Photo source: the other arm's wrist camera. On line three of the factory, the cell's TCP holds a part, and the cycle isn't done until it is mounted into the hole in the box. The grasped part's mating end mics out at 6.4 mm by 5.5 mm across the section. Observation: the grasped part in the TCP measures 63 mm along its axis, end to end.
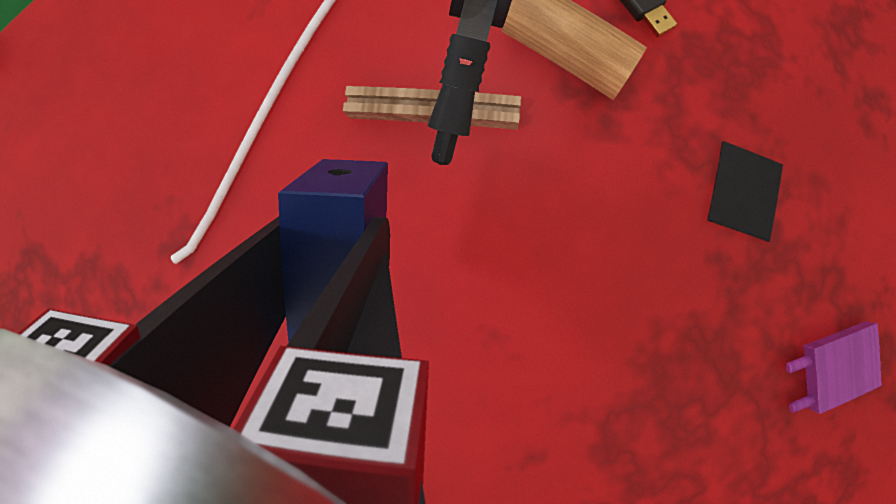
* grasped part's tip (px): (440, 162)
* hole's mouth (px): (339, 171)
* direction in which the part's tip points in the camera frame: [-0.23, 0.88, 0.41]
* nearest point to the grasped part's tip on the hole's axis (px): (339, 166)
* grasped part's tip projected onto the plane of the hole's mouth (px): (440, 167)
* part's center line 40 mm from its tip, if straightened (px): (450, 8)
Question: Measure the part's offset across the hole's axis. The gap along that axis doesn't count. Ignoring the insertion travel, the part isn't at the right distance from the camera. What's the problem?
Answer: It's too far from the camera.
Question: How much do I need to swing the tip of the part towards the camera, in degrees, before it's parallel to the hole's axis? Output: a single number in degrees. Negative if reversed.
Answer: 4.3
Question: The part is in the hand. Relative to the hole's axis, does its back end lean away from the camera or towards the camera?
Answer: towards
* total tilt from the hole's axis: 10.4°
